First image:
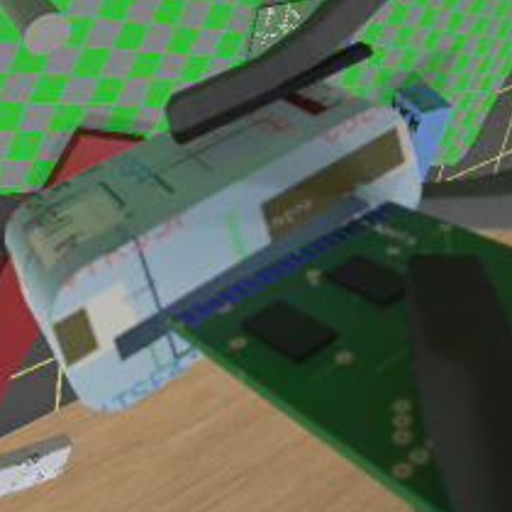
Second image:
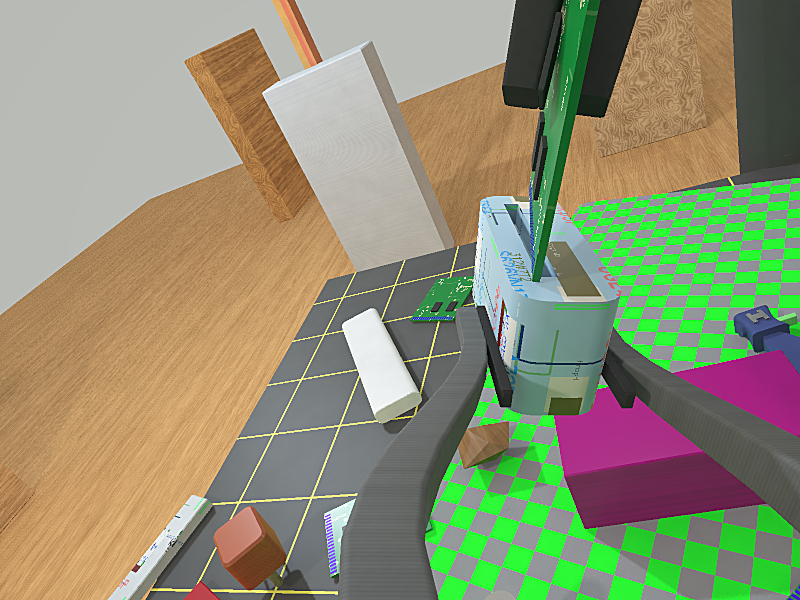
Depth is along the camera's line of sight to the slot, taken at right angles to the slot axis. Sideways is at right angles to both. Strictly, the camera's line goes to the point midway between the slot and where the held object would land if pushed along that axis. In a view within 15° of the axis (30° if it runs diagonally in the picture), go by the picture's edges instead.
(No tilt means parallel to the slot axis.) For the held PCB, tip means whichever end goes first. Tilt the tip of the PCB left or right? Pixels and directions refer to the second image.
Right

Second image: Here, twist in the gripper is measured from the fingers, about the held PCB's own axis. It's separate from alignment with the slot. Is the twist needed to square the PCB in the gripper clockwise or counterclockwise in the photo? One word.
clockwise

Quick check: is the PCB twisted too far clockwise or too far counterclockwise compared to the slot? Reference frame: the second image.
clockwise

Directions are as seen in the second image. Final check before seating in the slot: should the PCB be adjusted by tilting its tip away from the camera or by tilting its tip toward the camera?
It should be adjusted by tilting its tip 9° toward the camera.

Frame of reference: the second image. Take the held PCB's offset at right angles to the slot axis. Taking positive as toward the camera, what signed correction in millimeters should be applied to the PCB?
-4.2 mm

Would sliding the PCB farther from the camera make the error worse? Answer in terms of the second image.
No

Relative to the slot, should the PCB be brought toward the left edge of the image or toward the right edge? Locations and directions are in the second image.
It should be brought toward the left edge.

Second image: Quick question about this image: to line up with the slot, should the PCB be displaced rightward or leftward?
It should be displaced leftward.

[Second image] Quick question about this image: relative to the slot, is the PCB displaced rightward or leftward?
It's displaced rightward.
